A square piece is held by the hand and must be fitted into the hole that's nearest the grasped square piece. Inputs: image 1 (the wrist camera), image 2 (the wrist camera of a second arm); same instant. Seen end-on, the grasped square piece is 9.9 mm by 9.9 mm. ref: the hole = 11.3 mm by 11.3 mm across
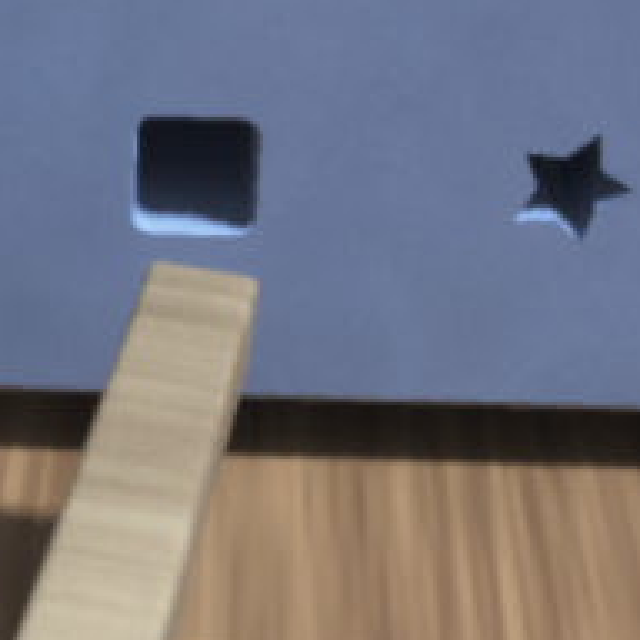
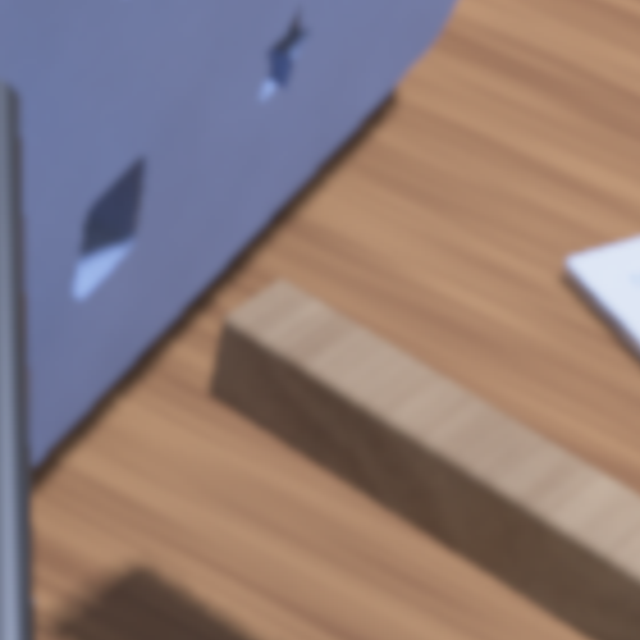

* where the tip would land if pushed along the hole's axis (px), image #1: (198, 235)
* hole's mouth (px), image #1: (195, 176)
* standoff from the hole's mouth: 15.4 mm
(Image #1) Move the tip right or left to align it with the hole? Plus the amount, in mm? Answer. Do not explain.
left, 0.2 mm
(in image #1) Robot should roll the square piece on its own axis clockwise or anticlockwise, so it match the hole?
anticlockwise
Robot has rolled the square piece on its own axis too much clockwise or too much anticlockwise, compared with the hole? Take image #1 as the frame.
clockwise
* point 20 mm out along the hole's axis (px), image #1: (195, 284)
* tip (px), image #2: (245, 337)
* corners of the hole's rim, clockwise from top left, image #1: (136, 117), (259, 121), (252, 233), (134, 229)
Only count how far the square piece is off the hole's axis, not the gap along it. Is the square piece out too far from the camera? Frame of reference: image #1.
Yes
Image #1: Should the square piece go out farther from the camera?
No
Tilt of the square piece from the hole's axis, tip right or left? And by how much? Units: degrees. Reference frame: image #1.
right, 9°
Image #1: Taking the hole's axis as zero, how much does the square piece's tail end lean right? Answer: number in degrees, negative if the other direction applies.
-9
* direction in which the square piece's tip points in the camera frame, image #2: [-0.73, -0.45, 0.52]
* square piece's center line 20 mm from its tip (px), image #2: (417, 445)
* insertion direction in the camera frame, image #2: [-0.82, -0.37, 0.43]
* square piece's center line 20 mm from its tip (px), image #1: (159, 443)
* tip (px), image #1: (197, 318)
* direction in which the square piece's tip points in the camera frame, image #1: [0.17, -0.63, 0.75]
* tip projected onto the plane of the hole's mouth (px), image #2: (107, 272)
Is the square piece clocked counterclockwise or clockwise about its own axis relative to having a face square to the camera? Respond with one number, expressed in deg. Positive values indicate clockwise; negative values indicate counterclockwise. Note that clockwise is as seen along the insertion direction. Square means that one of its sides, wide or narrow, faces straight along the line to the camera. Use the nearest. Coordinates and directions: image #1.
-9
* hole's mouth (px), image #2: (111, 227)
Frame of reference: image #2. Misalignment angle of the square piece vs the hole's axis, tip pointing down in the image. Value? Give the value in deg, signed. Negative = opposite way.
-6
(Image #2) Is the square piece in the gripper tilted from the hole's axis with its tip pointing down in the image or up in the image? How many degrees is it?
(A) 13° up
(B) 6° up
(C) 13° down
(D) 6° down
B
